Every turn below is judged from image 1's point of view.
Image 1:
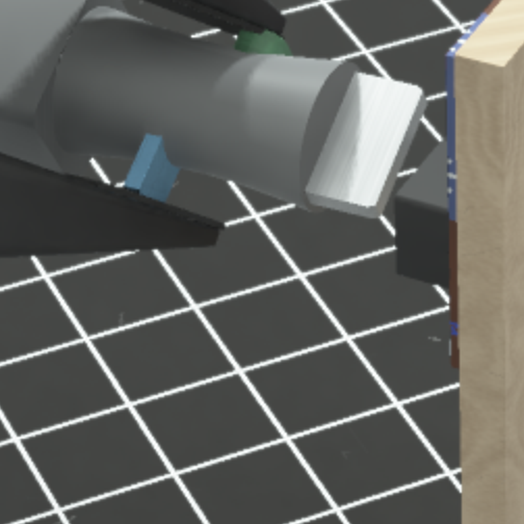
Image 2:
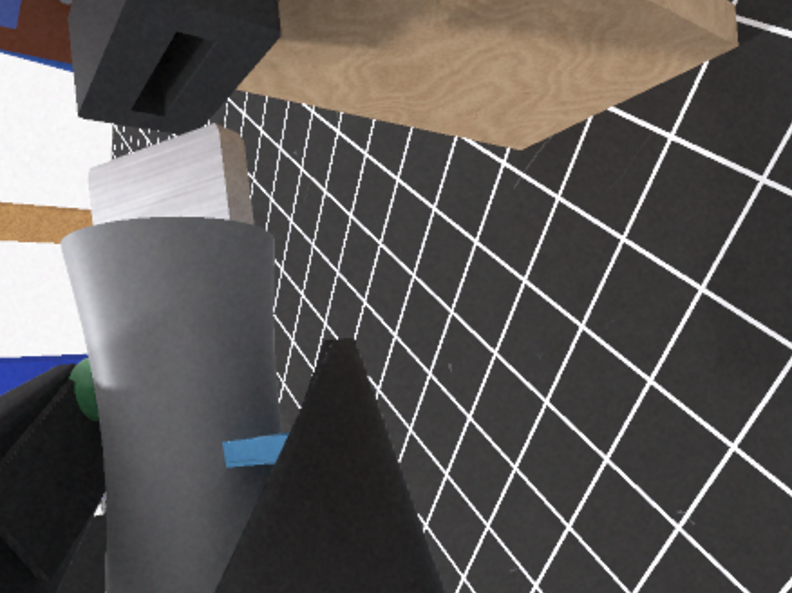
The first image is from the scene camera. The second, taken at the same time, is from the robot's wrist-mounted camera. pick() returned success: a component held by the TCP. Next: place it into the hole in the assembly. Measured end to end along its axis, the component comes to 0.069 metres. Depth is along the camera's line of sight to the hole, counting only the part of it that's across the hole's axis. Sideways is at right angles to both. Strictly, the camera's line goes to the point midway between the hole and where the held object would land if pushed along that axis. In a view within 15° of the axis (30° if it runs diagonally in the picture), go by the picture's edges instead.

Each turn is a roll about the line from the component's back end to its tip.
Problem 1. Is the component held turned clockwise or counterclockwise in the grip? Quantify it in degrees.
Clockwise, 18.7°
